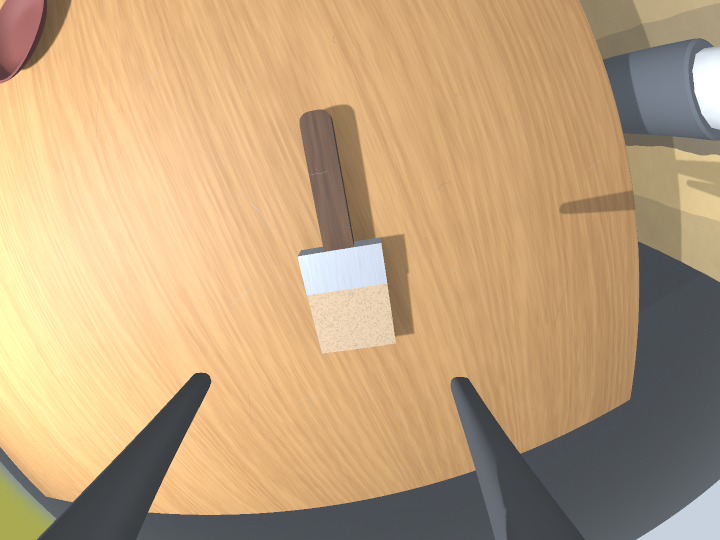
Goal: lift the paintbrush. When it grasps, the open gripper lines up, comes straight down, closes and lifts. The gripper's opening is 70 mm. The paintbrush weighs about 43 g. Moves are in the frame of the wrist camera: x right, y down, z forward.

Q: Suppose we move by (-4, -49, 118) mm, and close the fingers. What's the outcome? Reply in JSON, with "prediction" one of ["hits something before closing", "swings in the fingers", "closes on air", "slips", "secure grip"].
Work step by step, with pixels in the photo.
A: Open fingertips: (282, 242) and (395, 241)
Their height above the table: 4 mm
Way in: clear.
The fingers overlap it by 9 mm from their tips.
Width at the pads: 35 mm
Once gripped, the pads press on it about 10° from head-on.
Weight: about 43 g
Center of mass: (342, 259), 13 mm horizontally from the middle of where it's gripped
The pads can hold that.
Answer: {"prediction": "secure grip"}
